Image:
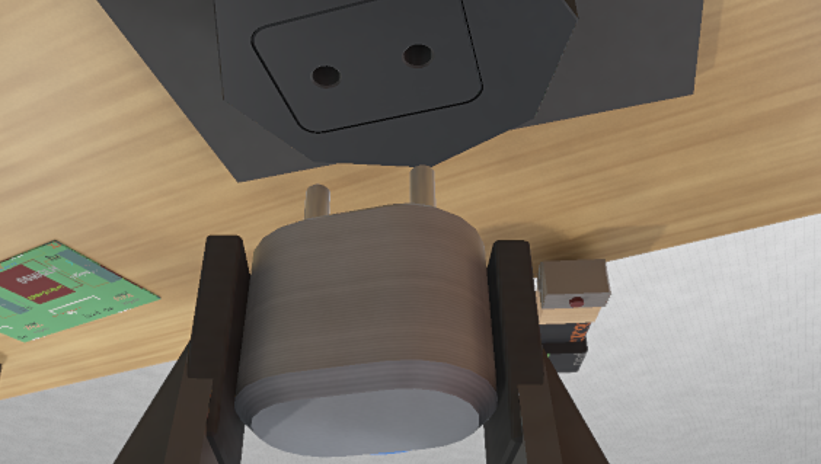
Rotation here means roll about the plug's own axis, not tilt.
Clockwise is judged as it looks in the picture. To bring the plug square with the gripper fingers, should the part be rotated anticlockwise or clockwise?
clockwise
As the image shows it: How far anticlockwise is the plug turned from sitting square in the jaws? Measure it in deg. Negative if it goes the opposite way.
+17
